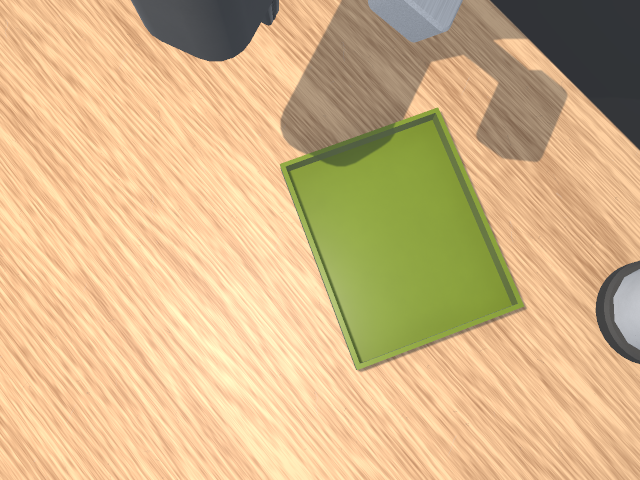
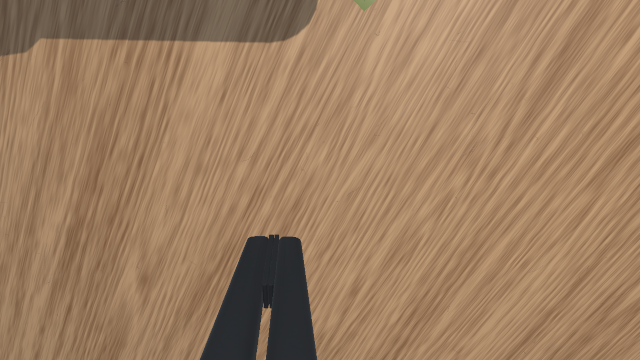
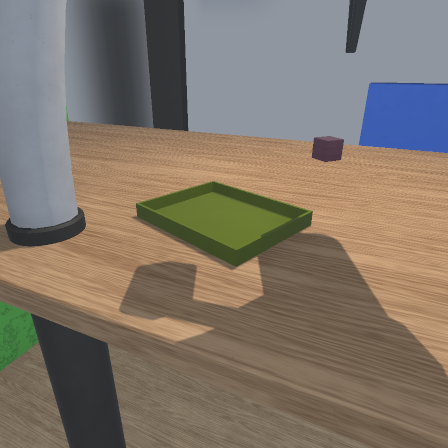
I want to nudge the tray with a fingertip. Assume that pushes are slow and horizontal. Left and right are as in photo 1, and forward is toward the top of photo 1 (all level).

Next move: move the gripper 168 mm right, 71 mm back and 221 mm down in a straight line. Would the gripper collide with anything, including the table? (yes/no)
yes
